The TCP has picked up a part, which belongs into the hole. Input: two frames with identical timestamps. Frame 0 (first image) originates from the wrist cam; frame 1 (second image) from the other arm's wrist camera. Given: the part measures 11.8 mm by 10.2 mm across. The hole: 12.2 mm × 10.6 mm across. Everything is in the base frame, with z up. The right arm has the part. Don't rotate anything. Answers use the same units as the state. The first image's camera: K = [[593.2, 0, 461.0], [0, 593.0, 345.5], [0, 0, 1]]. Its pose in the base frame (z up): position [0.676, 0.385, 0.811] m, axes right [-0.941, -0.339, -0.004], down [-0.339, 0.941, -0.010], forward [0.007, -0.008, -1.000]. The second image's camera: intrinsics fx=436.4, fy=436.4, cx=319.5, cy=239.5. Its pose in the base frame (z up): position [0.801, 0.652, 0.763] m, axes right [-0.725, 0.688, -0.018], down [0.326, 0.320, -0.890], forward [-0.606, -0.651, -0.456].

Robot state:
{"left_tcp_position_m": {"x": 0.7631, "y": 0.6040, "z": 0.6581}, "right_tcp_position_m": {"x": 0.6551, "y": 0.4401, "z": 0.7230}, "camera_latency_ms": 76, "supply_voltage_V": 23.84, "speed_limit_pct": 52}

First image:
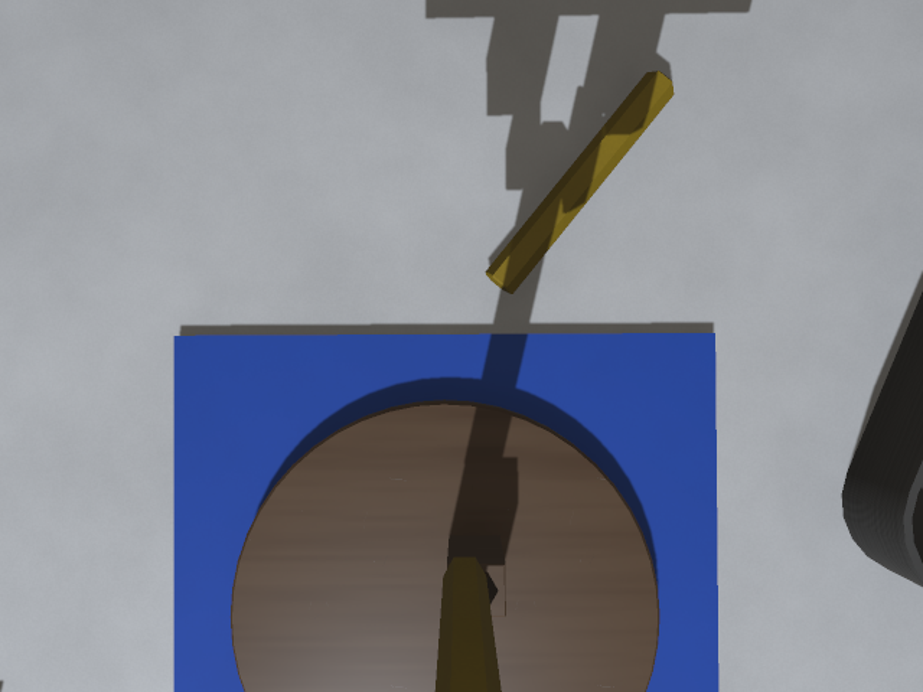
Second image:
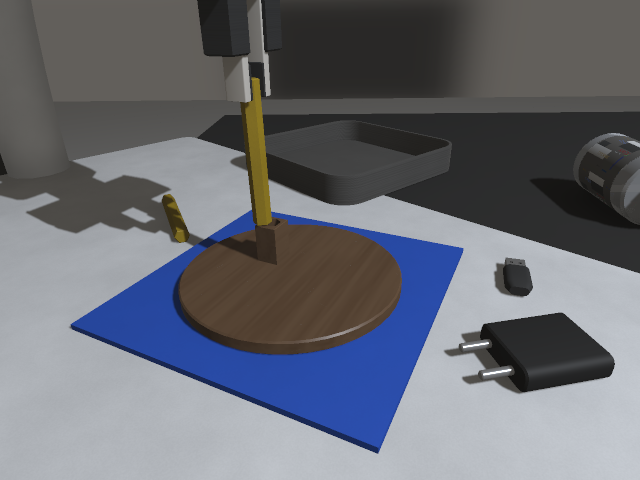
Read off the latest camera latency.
76 ms
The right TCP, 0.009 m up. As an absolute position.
{"x": 0.6551, "y": 0.4401, "z": 0.7320}
